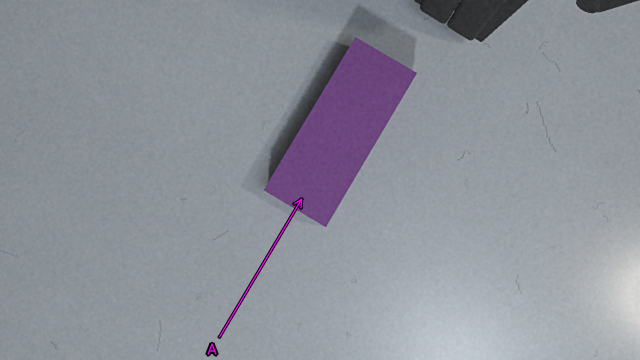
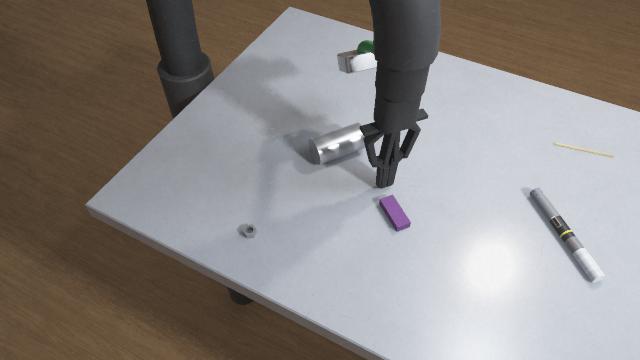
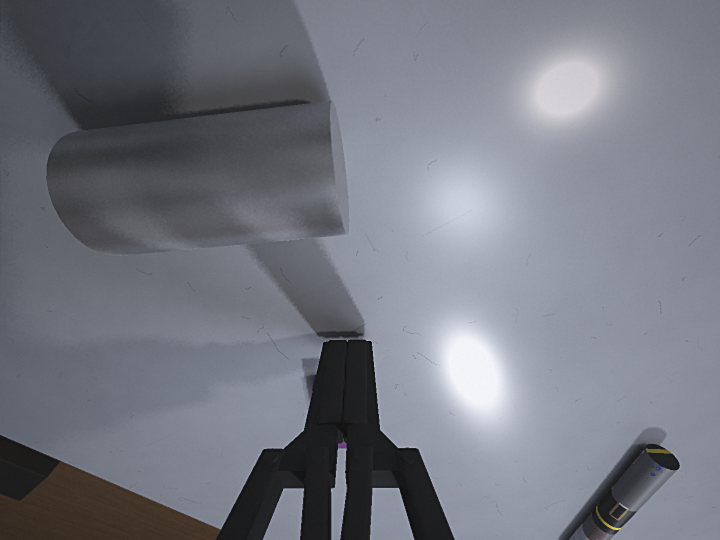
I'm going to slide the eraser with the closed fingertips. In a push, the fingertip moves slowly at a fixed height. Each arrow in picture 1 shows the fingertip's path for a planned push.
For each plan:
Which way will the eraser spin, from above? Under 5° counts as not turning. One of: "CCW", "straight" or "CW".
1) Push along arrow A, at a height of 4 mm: straight
